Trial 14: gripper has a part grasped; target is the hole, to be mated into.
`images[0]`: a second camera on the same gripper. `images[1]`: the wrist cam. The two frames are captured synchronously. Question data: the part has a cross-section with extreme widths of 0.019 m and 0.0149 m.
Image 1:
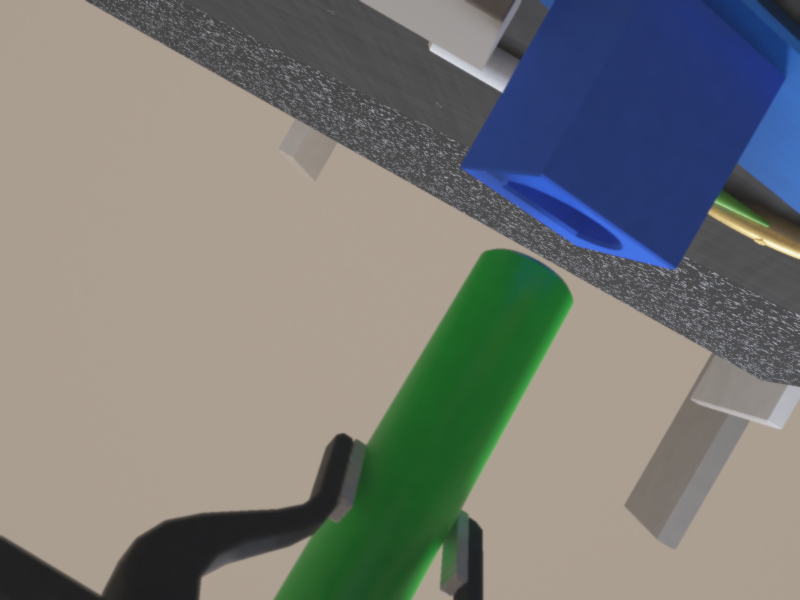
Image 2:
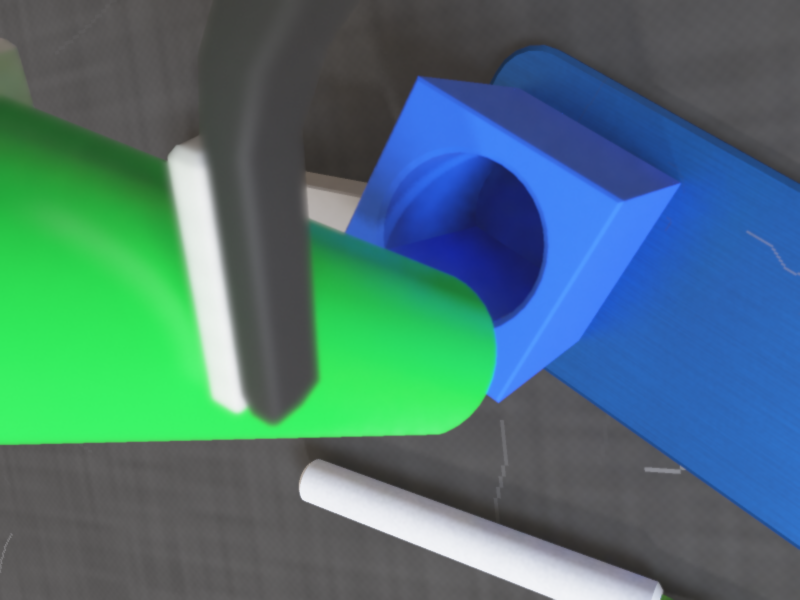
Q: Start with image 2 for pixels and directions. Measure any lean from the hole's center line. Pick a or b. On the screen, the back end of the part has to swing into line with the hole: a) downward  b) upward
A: a
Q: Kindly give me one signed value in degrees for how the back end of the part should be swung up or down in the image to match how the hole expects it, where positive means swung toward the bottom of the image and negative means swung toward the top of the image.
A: +16°
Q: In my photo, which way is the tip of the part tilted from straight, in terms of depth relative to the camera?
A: Away from the camera
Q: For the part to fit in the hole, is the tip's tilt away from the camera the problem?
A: Yes
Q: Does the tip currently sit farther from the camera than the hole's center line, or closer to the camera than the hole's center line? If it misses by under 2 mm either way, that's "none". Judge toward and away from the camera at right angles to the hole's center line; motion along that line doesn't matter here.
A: Farther
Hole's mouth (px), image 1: (560, 216)
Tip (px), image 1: (527, 277)
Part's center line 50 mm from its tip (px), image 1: (388, 520)
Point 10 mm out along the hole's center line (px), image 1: (531, 267)
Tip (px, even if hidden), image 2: (421, 353)
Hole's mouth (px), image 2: (457, 242)
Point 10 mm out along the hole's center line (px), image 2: (420, 252)
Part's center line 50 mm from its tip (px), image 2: (64, 289)
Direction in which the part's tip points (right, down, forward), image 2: [0.46, 0.13, 0.88]
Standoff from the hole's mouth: 10.6 mm
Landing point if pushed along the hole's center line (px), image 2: (459, 333)
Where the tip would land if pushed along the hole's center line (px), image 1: (556, 227)
